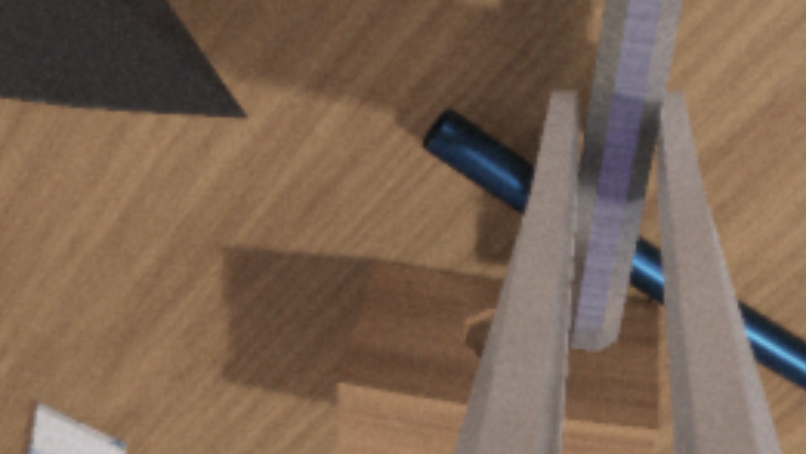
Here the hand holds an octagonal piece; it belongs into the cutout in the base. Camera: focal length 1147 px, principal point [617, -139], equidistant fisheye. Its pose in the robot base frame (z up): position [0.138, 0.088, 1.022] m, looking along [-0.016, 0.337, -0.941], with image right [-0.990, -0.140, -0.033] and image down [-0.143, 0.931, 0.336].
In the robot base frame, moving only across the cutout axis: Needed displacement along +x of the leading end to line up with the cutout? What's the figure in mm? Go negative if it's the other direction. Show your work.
Move right ≈ -10.8 mm, along [-1.00, 0.00, 0.01]
Move farther from the camera ≈ 0.5 mm, along [-0.01, 0.00, -1.00]
x: -10.8 × -1.0 + 0.5 × -0.01 = 10.8 mm
=> +10.8
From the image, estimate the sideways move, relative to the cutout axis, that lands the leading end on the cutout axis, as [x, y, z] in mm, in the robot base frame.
[10.8, 0.0, -0.7]
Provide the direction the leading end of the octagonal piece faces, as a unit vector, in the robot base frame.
[0.00, 1.00, 0.00]
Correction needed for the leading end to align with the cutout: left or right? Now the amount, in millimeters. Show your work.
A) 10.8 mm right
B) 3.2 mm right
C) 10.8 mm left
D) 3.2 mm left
Leading end at [586, 328], cutout at [502, 336]
Gap along the axis ≈ 4.2 mm
Pushed straight in, it lands at [582, 350]
Its miss has a component of 81.4 px right
Scale that way ≈ 7.52 px/mm
Offset = 81.4 / 7.52 = 10.8 mm
=> C
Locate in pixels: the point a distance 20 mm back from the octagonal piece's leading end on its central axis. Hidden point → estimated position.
[606, 211]
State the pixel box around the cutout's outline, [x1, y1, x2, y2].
[465, 311, 538, 361]
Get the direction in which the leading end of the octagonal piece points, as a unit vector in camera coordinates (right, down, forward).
[-0.14, 0.93, 0.34]
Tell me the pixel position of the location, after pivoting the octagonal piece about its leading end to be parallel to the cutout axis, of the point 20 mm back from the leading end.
[606, 211]
